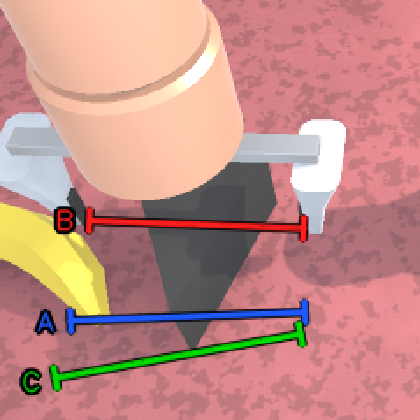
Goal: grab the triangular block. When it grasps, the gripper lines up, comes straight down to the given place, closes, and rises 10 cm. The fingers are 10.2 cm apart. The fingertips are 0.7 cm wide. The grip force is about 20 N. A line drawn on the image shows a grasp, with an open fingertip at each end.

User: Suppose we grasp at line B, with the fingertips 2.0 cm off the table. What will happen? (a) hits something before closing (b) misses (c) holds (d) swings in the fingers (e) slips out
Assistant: c
